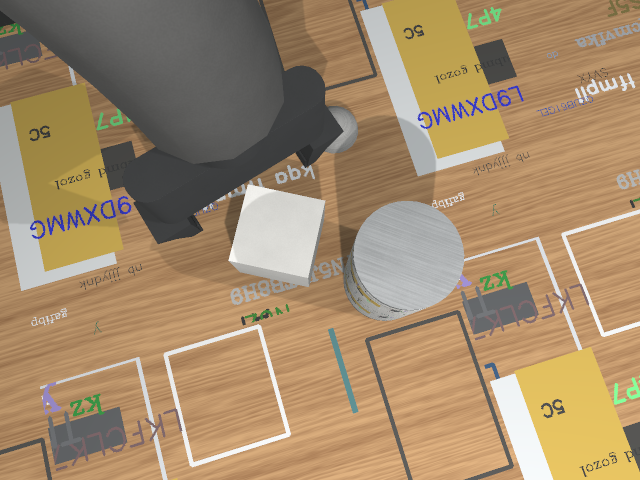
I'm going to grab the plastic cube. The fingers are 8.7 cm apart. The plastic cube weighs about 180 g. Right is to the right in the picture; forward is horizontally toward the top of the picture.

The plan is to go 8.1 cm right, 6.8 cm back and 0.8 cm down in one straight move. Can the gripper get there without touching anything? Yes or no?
No
